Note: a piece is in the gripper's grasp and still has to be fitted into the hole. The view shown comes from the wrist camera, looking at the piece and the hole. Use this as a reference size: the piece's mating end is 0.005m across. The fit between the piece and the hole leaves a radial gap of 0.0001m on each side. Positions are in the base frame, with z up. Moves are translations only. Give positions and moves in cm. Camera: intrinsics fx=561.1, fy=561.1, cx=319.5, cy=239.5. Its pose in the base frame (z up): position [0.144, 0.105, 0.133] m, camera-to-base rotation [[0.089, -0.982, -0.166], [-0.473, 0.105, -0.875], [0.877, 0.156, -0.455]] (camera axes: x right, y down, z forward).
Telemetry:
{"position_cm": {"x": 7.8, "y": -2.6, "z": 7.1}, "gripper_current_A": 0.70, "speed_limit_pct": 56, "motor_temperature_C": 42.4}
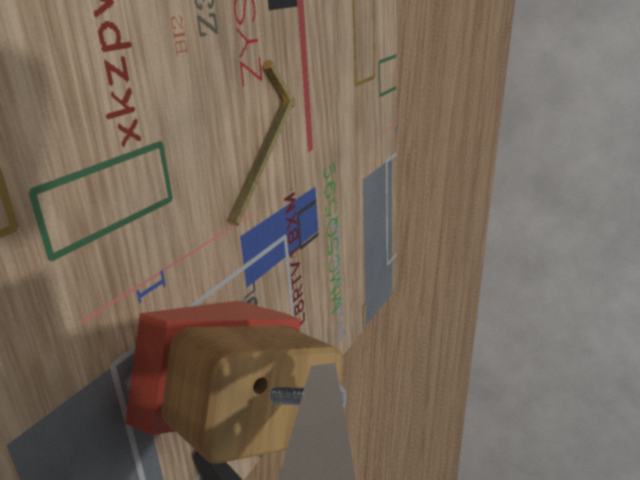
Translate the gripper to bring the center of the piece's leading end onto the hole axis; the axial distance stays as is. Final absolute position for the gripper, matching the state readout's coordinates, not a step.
{"x": 7.8, "y": -2.6, "z": 7.1}
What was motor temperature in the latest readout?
42.4 C
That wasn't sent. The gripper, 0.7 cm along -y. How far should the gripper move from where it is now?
{"x": 0.0, "y": -0.7, "z": 0.0}
